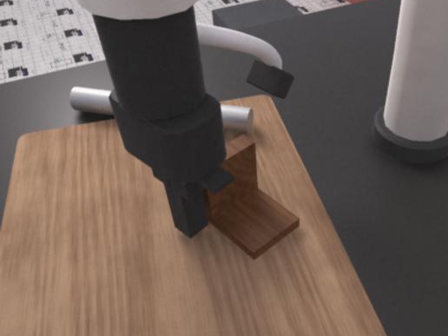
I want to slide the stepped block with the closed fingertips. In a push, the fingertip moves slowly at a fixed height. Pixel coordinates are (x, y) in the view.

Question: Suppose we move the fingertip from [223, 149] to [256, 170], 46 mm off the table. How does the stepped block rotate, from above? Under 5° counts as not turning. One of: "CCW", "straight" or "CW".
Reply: CW
